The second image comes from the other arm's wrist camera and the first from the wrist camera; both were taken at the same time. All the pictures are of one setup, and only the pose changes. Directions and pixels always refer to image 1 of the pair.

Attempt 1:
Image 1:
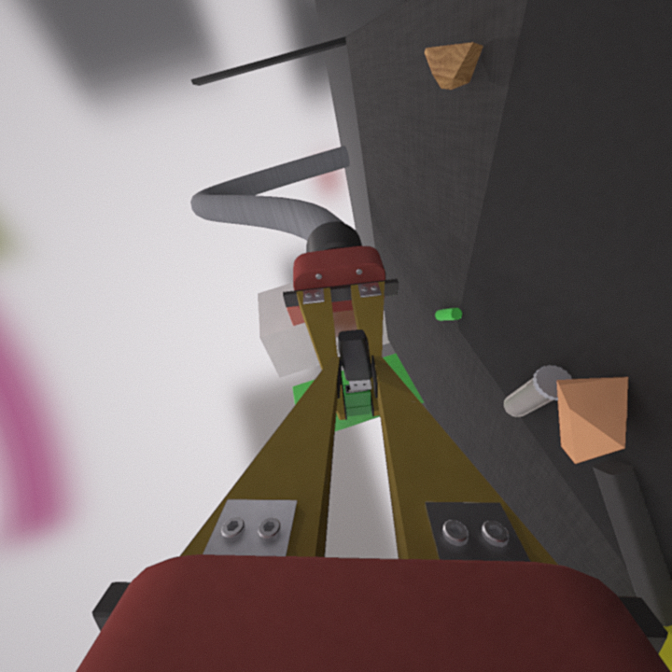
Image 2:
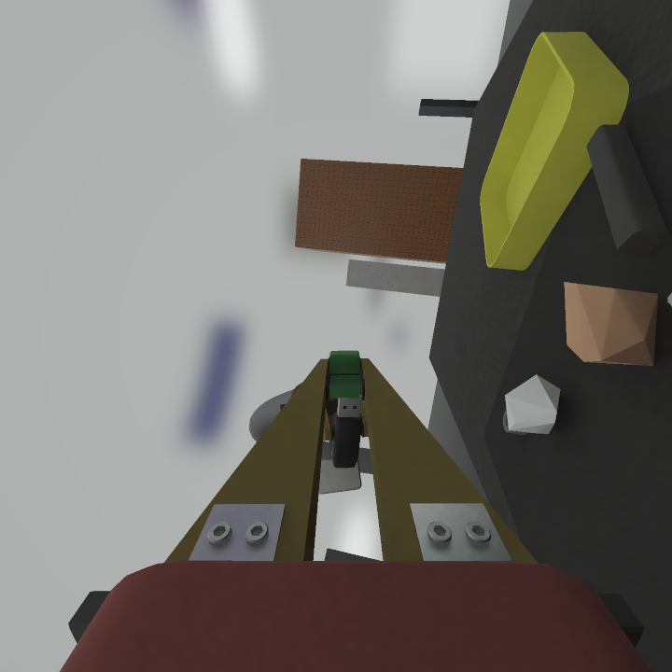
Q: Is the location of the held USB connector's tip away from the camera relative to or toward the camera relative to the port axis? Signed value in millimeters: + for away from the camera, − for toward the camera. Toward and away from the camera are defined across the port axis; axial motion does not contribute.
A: 0.1
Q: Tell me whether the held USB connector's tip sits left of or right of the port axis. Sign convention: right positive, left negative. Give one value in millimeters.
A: 2.7
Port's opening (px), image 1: (356, 387)
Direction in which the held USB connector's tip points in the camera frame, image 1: [0.16, 0.67, 0.73]

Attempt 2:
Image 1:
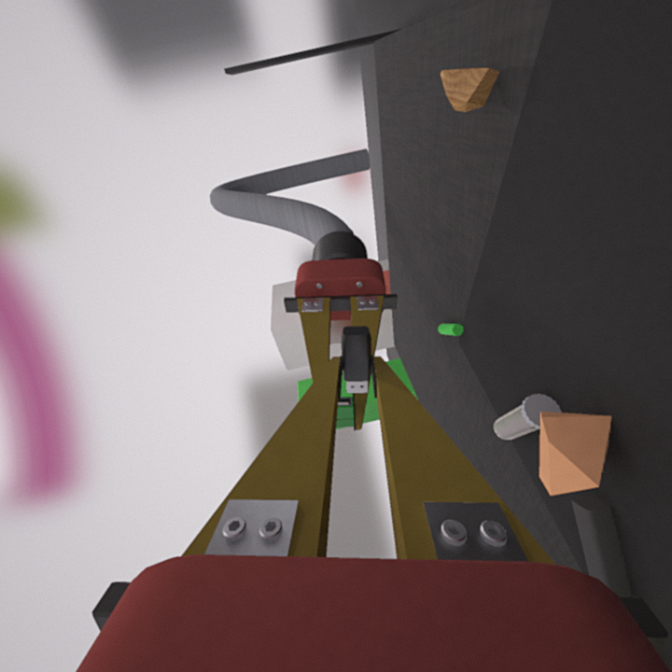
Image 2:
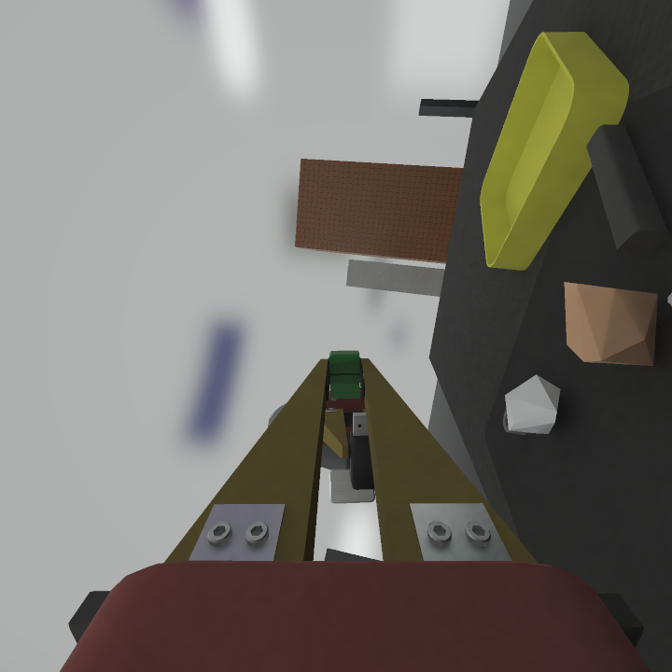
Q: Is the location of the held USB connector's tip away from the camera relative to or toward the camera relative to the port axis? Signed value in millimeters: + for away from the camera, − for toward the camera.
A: -0.5
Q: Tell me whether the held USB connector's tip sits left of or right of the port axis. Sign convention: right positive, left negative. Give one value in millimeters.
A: 10.2
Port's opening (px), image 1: (340, 401)
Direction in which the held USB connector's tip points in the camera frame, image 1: [0.06, 0.75, 0.65]

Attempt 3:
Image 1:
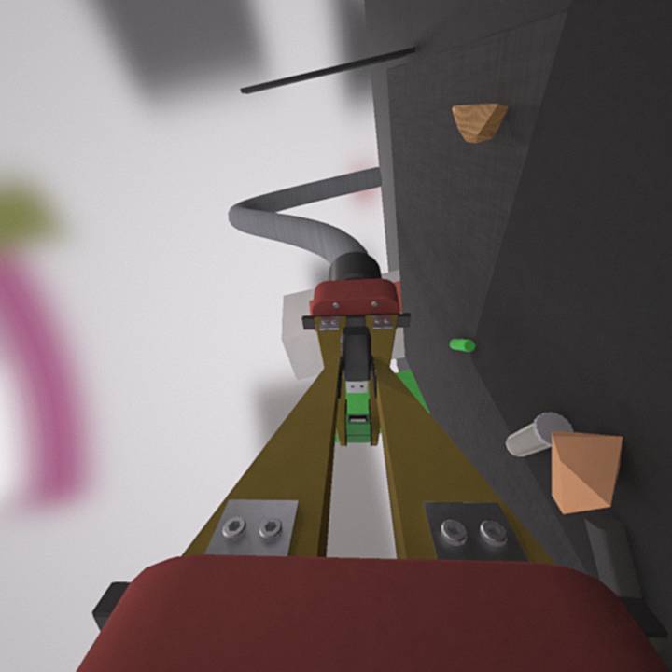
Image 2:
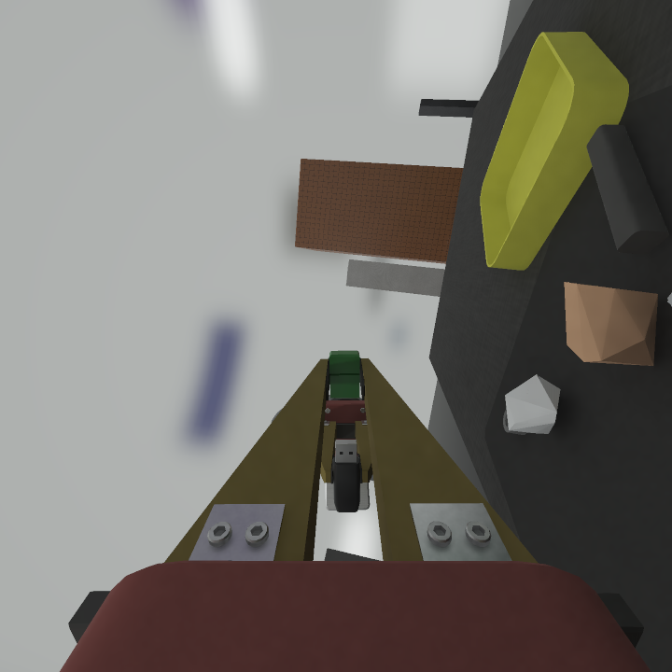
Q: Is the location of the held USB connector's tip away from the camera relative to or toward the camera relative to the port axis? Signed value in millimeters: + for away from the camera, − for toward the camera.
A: 0.0
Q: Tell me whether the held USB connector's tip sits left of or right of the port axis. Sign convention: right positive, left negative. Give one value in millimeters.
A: 0.0
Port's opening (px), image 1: (358, 418)
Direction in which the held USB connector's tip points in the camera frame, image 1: [0.06, 0.75, 0.65]

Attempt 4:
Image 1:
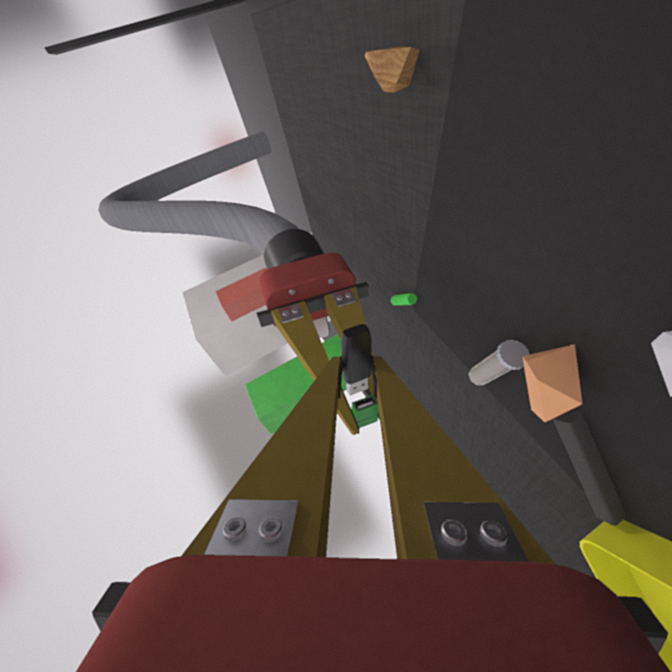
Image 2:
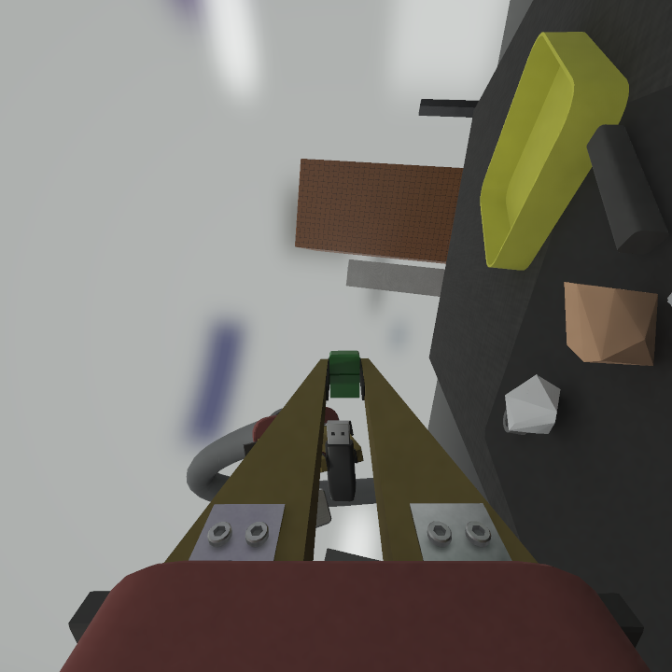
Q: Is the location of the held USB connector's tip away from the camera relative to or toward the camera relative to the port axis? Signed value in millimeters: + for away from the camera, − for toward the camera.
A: -0.4
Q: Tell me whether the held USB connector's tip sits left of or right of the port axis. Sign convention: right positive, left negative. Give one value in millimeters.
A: -4.5
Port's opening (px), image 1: (364, 403)
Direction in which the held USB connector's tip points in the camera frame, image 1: [0.06, 0.75, 0.65]

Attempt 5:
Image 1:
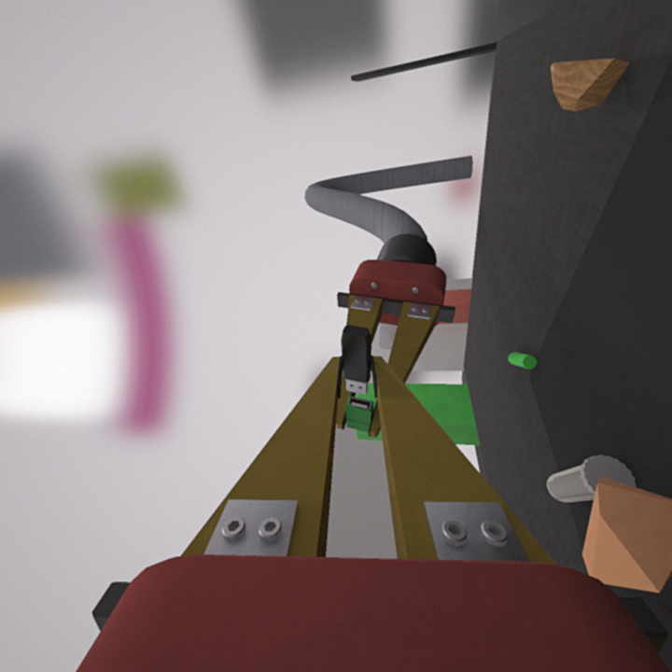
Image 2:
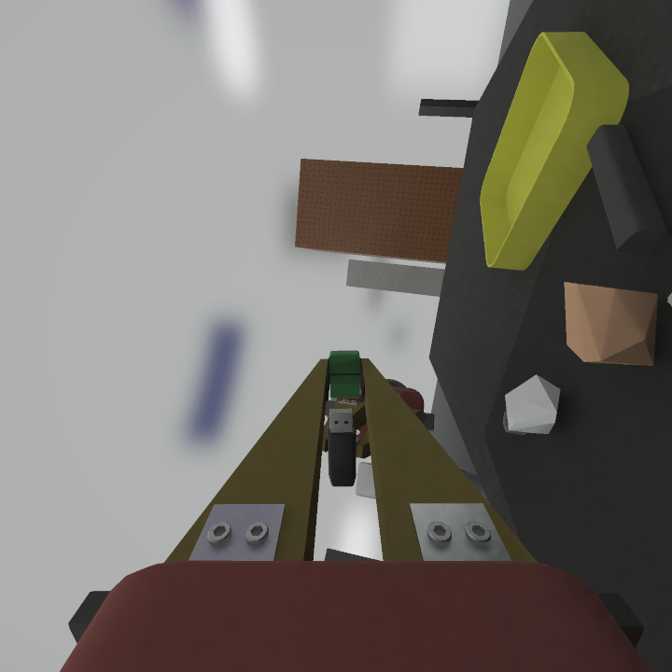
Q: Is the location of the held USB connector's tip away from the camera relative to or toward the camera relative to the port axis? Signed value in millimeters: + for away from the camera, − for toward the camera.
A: 3.9
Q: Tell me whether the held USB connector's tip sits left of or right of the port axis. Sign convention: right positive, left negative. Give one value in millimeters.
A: -1.3
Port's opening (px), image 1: (359, 403)
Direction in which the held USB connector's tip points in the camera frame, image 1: [0.06, 0.75, 0.65]
